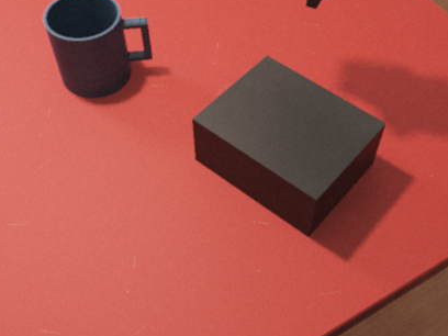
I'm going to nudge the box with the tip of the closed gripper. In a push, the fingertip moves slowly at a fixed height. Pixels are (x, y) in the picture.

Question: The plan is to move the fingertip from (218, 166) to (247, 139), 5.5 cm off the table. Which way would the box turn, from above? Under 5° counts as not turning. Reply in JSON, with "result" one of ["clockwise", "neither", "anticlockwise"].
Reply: {"result": "clockwise"}
